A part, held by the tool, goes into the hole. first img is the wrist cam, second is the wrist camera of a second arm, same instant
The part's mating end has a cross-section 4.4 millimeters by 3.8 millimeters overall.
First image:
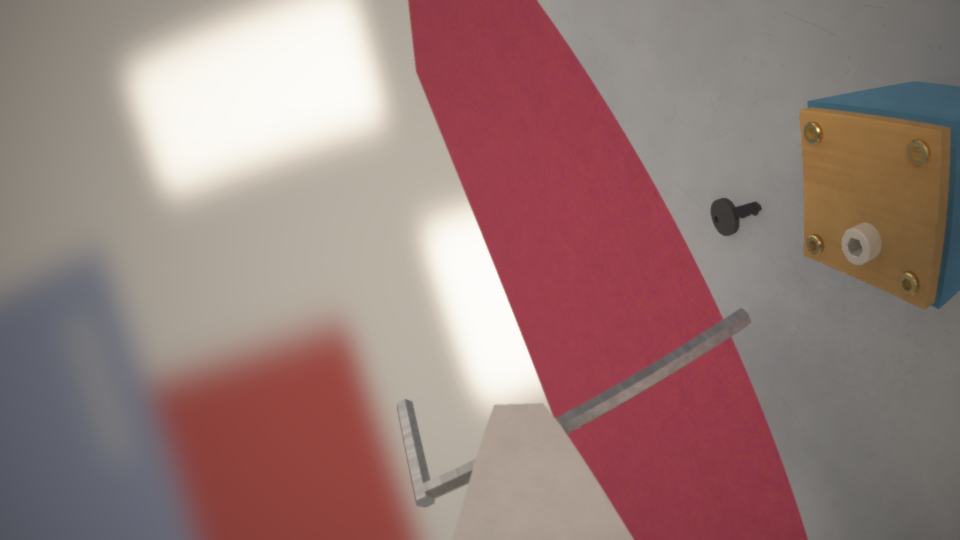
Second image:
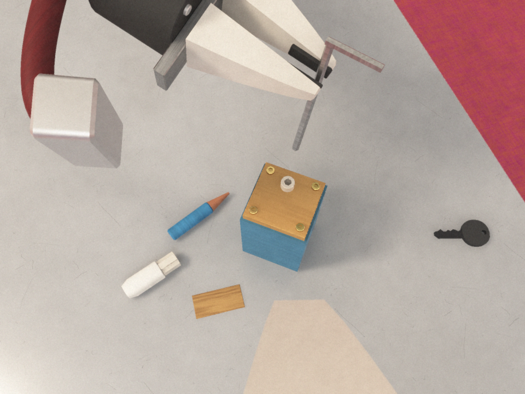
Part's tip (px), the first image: (745, 316)
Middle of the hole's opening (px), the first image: (854, 247)
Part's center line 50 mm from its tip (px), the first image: (539, 438)
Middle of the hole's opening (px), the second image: (287, 181)
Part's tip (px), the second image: (295, 148)
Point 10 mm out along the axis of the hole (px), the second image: (288, 175)
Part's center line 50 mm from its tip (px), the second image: (316, 85)
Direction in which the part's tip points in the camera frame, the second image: [-0.15, 0.55, 0.82]
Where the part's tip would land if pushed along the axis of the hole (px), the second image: (290, 177)
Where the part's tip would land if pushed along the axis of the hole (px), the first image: (851, 260)
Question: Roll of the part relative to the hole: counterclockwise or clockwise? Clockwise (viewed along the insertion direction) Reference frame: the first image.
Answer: Clockwise
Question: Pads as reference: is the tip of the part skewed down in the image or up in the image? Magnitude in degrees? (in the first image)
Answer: Up, 24 degrees
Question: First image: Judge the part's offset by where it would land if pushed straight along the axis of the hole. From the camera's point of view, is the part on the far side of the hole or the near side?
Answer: The far side
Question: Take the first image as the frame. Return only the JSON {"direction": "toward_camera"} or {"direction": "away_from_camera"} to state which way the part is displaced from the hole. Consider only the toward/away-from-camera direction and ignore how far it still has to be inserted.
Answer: {"direction": "away_from_camera"}
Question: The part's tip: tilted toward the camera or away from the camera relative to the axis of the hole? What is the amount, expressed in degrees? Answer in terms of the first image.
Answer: Toward, 11 degrees
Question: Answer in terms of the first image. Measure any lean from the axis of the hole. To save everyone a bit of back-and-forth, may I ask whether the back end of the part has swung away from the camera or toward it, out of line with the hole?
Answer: Away
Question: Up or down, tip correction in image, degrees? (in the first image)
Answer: Down 7°
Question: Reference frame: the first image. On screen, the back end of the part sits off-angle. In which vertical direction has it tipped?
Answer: Down
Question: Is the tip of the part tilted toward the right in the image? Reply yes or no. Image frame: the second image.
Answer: no
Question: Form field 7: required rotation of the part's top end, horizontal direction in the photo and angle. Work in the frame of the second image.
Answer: Left, 7°
